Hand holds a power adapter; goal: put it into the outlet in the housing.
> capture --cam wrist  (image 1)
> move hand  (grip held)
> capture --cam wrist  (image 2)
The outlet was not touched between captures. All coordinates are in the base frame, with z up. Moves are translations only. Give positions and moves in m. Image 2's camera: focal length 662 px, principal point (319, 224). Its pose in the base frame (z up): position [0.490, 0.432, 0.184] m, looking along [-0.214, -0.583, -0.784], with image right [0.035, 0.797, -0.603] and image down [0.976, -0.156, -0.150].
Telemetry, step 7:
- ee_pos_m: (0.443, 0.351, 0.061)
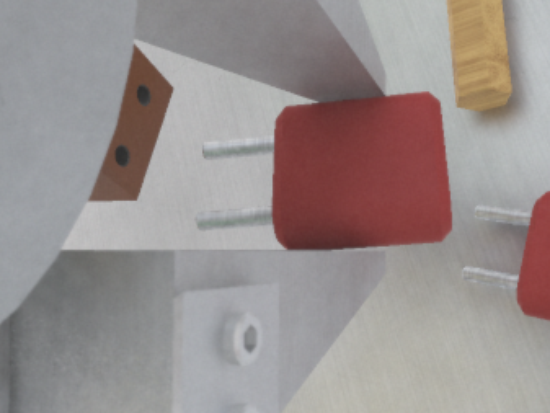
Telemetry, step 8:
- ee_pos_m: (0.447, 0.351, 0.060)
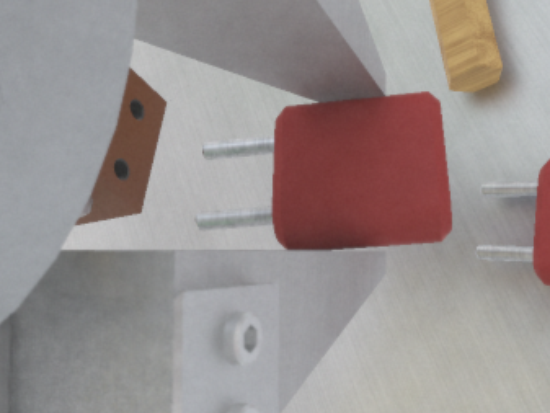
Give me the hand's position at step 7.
(0.443, 0.351, 0.061)
